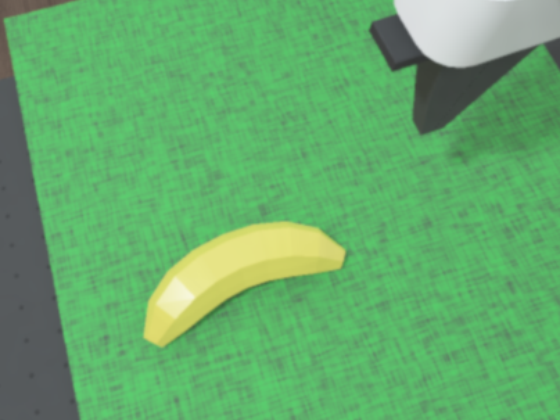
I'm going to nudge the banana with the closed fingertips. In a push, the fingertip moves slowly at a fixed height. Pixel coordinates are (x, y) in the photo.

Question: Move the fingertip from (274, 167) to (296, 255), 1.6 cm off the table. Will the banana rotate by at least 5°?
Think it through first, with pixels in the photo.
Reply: In the photo, it goes mostly down.
The center of mass is at (238, 268).
The push's line passes right of the center of mass.
Pushing down, right of the center of mass, turns it clockwise.
Answer: Yes.
